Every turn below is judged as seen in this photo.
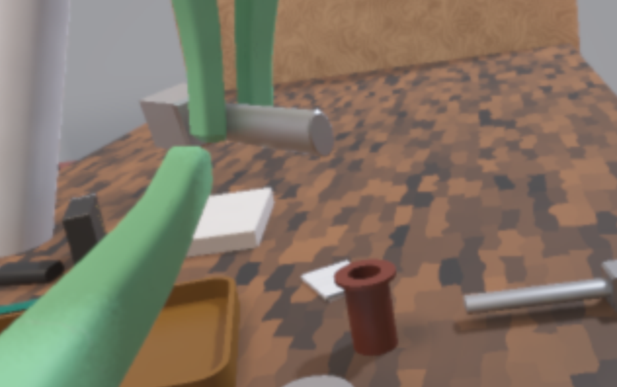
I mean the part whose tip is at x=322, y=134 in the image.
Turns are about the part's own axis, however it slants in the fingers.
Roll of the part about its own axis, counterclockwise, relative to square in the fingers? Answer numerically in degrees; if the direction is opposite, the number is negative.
16.5
